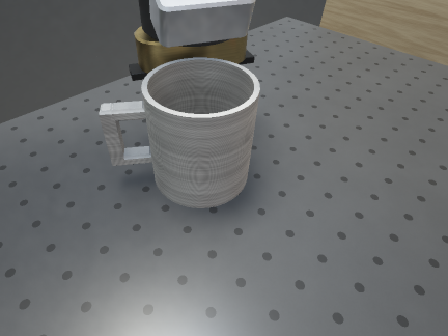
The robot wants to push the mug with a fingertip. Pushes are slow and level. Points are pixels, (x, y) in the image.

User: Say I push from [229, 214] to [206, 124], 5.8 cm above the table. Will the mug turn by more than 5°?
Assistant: Yes.
